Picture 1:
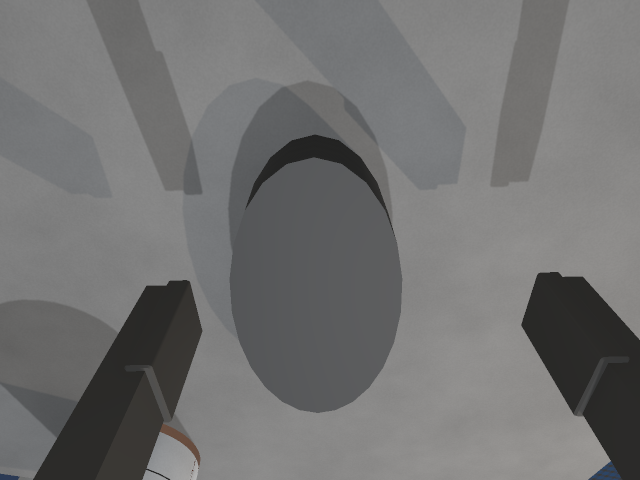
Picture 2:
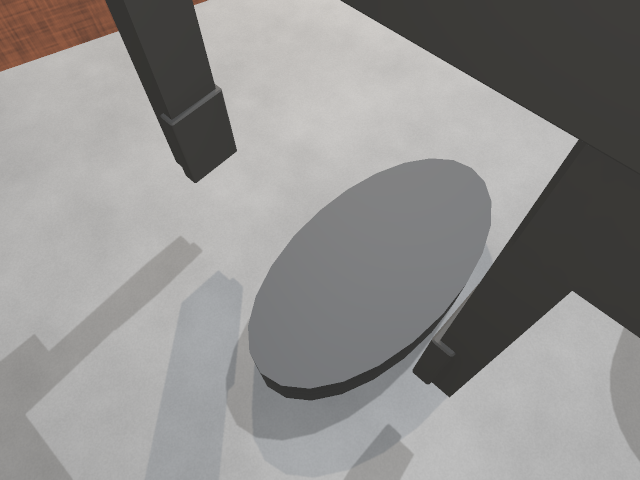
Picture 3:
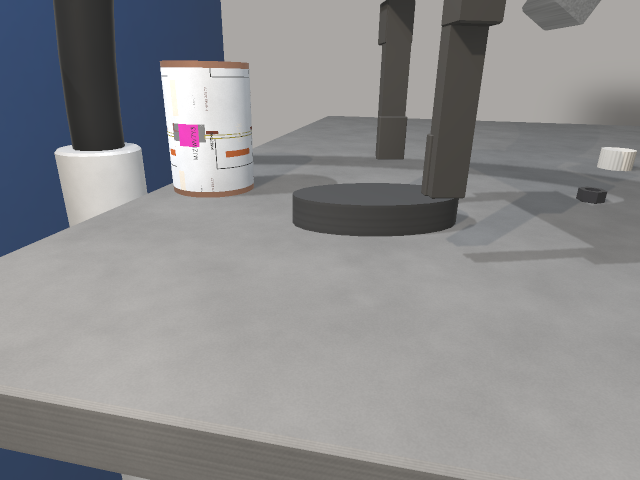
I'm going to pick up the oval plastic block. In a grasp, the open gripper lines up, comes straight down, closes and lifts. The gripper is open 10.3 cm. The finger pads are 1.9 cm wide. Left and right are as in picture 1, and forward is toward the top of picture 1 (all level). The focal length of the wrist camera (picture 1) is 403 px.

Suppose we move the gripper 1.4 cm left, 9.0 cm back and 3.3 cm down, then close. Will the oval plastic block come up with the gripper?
No
